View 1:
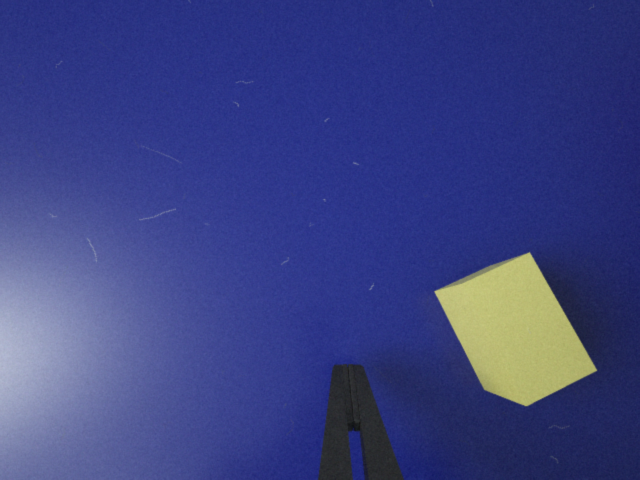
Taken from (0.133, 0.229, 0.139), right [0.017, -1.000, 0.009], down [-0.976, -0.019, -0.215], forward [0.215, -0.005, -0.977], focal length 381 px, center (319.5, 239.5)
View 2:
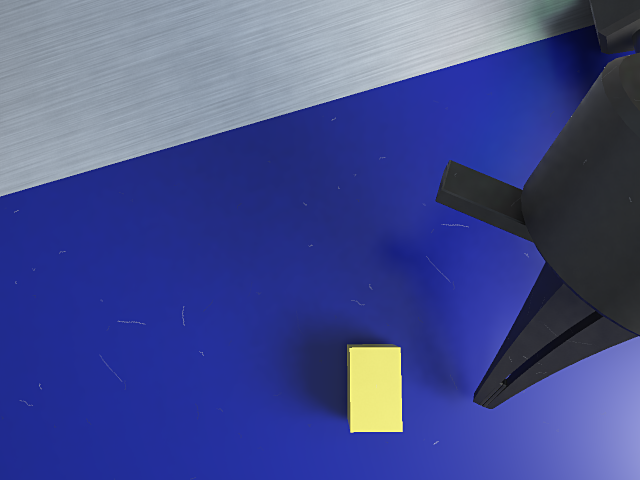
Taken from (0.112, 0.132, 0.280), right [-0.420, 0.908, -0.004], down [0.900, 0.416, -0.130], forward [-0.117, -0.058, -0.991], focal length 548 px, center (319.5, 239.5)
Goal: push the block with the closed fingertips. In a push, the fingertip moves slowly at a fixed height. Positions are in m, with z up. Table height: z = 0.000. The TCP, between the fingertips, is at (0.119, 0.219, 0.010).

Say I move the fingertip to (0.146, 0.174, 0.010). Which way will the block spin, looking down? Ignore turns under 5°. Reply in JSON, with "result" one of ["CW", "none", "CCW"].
{"result": "CW"}

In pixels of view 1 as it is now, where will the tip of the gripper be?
(479, 289)

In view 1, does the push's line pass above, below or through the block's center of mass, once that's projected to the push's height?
Above it

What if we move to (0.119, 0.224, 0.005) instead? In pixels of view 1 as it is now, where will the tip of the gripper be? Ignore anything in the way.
(330, 366)

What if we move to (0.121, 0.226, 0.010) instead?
(325, 363)
